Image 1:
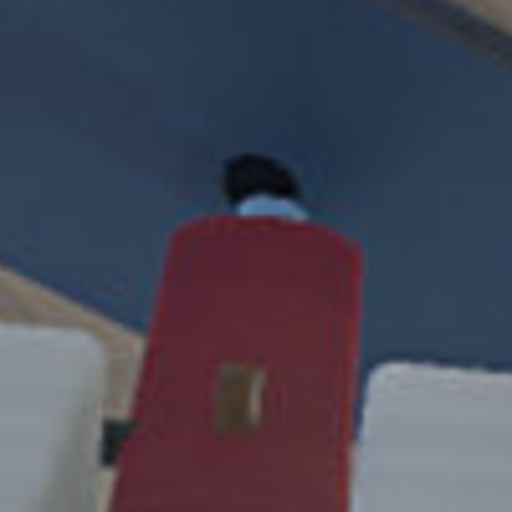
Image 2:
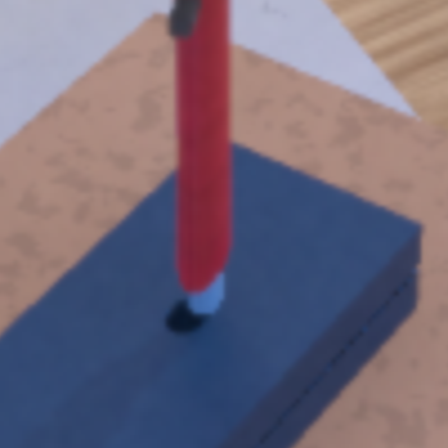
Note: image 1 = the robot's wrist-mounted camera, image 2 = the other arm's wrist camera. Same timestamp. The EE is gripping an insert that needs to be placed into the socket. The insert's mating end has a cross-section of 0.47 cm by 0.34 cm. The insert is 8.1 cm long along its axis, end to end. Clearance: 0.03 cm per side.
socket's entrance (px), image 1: (259, 186)
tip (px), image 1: (270, 221)
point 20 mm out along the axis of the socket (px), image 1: (244, 275)
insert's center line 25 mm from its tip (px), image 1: (253, 340)
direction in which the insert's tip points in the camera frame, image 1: [-0.05, -0.40, 0.91]
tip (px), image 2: (205, 299)
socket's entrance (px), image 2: (186, 315)
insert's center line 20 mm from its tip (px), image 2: (203, 157)
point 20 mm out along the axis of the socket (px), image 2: (184, 174)
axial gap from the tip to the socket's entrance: 1.8 mm
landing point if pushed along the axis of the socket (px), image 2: (205, 311)
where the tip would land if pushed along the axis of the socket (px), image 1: (271, 214)

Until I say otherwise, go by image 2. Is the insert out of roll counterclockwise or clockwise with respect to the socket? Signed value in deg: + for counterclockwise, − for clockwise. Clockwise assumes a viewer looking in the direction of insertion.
22

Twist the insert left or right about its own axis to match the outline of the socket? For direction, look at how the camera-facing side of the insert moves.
left

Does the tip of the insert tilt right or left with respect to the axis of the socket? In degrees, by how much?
0°

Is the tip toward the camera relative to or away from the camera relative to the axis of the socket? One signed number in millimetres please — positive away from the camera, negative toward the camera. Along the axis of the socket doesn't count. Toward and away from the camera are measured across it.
0.6
